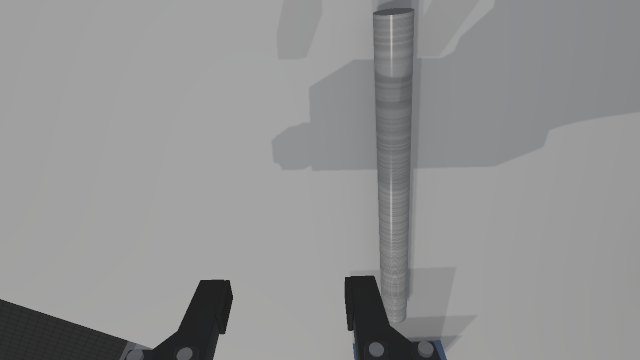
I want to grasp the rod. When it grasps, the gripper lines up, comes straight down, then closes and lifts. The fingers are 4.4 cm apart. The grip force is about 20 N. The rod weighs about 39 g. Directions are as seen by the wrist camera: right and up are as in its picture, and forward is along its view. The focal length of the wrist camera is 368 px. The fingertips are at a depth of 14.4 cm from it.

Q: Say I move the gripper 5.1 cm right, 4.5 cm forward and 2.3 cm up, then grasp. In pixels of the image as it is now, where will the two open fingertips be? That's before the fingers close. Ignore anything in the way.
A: (352, 217) and (438, 215)

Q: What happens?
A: The fingers miss it, and close on air.
